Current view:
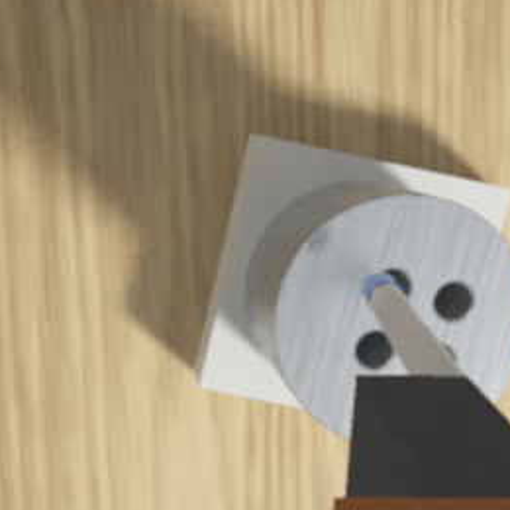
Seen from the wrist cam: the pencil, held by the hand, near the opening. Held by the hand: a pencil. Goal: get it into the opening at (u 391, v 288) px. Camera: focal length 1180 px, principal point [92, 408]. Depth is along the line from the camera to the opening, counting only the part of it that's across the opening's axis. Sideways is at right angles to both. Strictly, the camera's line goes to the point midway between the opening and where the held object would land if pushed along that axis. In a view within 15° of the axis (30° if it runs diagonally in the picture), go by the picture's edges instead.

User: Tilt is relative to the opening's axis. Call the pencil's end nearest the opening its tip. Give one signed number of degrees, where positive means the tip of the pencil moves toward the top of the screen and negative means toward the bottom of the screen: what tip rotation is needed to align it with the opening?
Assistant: -5
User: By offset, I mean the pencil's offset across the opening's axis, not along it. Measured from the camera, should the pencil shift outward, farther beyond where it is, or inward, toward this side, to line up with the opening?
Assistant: Outward
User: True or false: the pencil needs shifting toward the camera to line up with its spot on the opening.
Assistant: False
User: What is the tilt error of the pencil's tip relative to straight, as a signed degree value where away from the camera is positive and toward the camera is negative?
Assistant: +6°
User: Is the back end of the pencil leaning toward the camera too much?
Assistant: Yes
